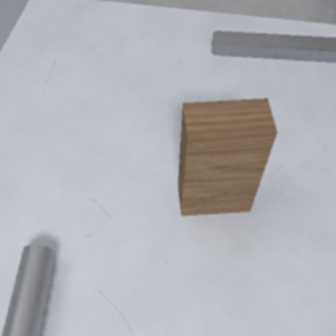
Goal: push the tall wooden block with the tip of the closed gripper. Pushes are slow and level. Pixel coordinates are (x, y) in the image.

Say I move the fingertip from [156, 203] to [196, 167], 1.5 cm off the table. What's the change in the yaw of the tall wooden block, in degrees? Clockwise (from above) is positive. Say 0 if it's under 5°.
43
